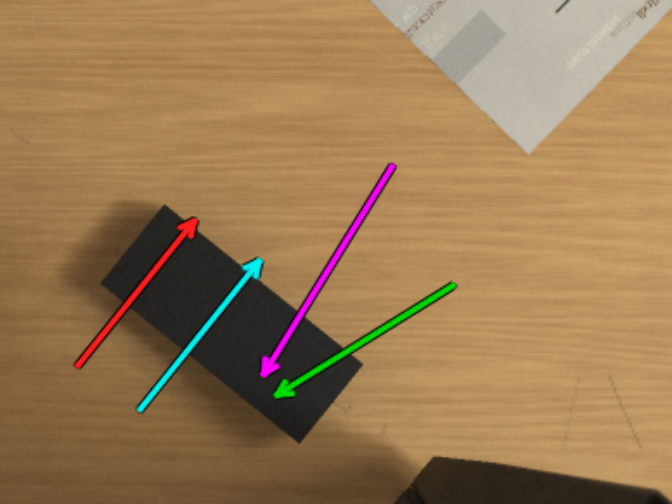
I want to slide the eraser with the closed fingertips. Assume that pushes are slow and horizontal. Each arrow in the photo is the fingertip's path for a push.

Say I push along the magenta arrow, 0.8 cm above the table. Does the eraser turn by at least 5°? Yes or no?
Yes

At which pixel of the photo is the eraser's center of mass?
(232, 322)

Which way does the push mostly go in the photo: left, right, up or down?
down
